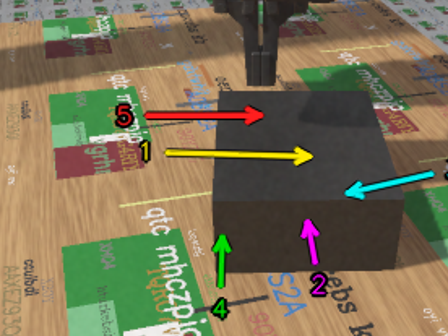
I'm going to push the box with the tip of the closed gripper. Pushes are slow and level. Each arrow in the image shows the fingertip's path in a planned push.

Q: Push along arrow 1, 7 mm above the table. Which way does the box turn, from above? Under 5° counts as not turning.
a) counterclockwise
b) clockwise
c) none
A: b
